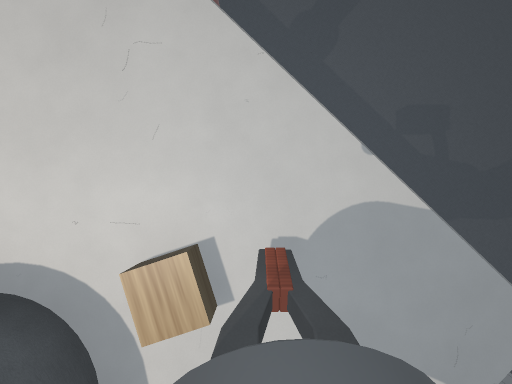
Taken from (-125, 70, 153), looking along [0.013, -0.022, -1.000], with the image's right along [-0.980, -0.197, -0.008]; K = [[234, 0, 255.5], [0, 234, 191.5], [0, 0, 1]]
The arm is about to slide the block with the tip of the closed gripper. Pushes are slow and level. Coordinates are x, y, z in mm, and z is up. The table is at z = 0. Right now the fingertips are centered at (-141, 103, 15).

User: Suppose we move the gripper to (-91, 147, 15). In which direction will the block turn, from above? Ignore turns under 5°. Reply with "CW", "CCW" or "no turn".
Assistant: CW
